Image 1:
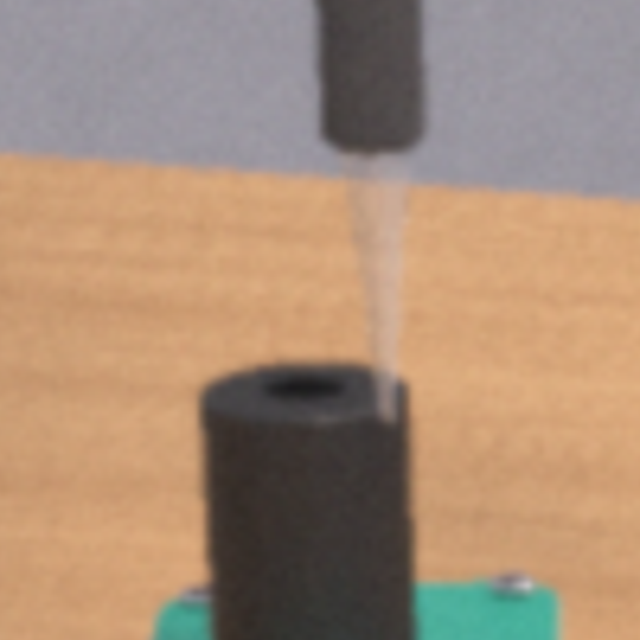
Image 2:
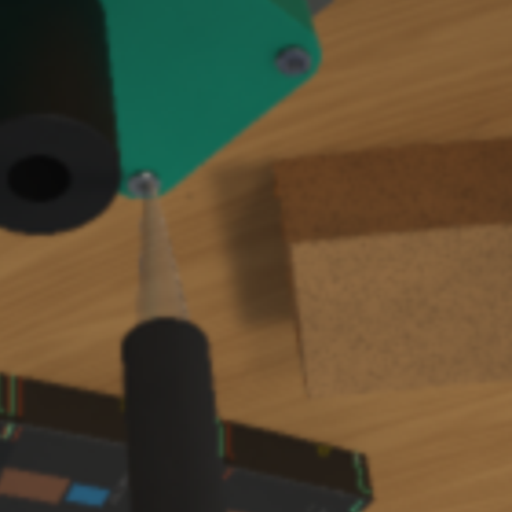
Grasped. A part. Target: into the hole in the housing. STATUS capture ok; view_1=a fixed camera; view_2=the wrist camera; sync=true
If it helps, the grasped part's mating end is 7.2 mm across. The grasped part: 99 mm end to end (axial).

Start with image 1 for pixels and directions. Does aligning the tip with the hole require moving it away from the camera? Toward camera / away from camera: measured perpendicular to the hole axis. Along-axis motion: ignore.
Yes
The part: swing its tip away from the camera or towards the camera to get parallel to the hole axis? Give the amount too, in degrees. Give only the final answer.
0 degrees
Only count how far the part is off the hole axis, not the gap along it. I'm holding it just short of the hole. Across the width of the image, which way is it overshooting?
To the right.
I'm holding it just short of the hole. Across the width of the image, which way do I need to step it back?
To the left.
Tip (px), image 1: (386, 417)
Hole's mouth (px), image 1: (304, 388)
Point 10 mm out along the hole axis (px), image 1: (300, 299)
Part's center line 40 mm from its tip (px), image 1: (370, 47)
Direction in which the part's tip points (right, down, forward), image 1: [-0.02, 0.96, 0.28]
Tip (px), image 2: (148, 182)
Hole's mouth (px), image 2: (39, 179)
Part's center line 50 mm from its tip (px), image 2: (175, 475)
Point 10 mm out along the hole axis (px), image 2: (40, 227)
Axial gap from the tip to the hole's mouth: 0.2 mm
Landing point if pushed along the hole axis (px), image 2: (148, 181)
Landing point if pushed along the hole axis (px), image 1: (386, 418)
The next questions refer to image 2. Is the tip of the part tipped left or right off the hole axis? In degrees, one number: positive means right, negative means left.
0
